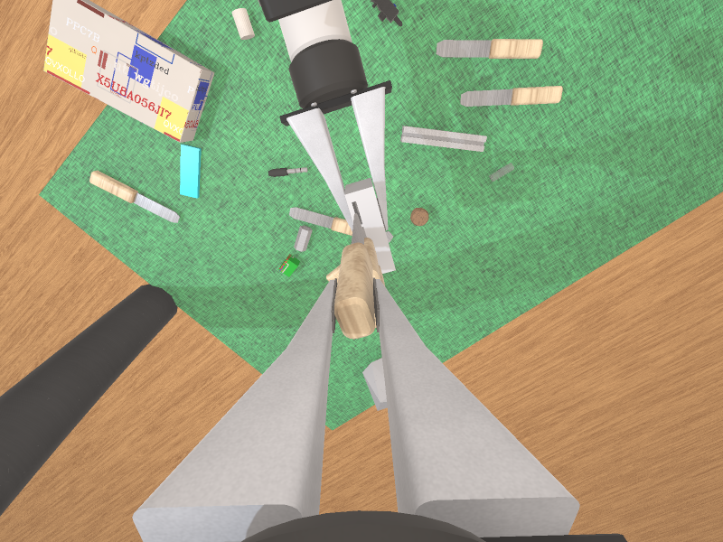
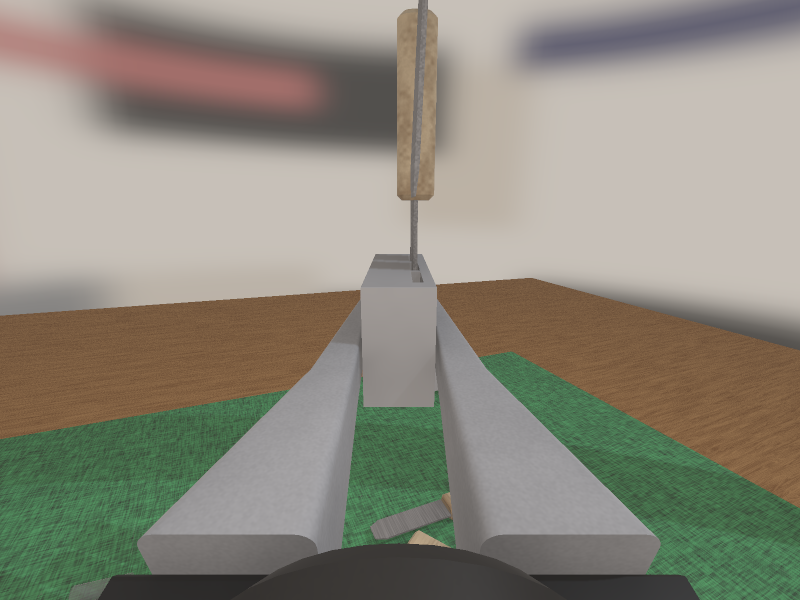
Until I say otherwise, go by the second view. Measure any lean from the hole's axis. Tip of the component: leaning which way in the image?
Left
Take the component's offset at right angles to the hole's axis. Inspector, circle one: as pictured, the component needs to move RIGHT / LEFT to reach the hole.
Right
